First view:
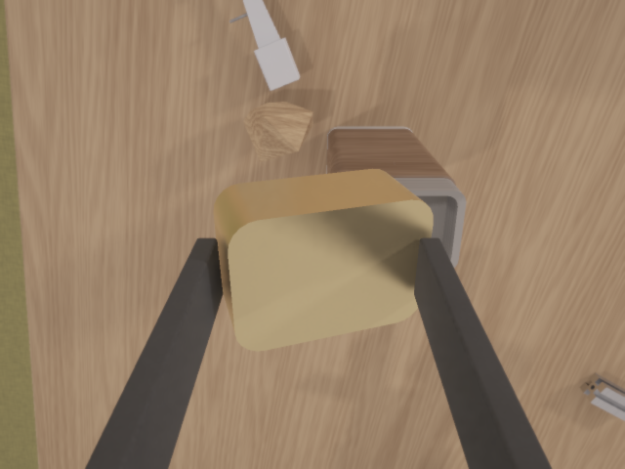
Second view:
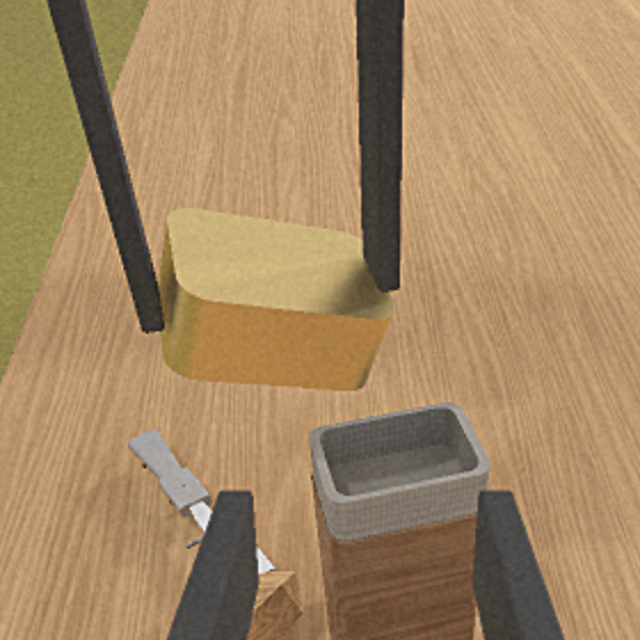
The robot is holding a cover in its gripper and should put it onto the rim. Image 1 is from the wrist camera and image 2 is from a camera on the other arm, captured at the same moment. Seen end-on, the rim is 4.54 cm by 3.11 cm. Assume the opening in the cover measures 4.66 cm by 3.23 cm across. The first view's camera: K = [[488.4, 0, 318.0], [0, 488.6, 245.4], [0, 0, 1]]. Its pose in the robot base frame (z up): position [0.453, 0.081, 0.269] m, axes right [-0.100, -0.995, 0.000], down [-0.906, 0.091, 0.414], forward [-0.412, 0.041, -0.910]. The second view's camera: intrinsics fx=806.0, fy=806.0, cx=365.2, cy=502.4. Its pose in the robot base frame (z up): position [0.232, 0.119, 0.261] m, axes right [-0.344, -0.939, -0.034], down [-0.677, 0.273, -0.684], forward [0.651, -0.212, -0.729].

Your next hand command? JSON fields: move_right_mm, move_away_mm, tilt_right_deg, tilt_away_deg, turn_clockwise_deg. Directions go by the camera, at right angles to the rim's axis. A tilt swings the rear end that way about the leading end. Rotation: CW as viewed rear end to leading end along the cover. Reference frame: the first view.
{"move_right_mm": 27.8, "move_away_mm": 19.4, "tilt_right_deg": -17, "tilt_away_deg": -9, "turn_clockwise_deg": 0}
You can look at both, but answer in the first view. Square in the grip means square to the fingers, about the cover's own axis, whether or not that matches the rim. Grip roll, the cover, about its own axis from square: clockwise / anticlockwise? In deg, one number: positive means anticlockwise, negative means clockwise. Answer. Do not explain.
-1
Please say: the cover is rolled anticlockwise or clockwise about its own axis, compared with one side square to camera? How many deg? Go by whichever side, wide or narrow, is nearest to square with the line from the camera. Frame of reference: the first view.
Clockwise, 30 degrees
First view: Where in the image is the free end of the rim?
(398, 232)
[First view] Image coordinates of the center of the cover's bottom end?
(308, 236)
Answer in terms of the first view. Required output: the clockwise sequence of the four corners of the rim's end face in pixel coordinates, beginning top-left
(334, 190), (467, 190), (457, 271), (333, 271)
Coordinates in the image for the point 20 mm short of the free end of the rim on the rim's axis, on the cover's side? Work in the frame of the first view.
(407, 257)
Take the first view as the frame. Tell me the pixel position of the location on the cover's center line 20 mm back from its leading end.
(332, 273)
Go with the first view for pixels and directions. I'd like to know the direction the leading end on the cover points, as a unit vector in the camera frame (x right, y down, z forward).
[-0.32, -0.47, 0.82]
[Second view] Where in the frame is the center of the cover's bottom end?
(262, 338)
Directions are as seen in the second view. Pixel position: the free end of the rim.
(397, 449)
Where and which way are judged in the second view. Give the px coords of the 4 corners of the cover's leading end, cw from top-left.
(153, 283), (341, 305), (372, 394), (165, 378)
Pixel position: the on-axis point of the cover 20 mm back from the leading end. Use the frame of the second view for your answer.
(280, 270)
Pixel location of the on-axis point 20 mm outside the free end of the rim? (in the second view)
(397, 392)
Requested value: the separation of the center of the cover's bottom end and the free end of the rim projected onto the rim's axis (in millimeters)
34.2 mm
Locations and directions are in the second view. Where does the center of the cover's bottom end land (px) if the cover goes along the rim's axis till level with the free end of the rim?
(277, 439)
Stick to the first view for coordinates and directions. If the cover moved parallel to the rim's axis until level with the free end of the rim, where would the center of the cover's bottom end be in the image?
(310, 196)
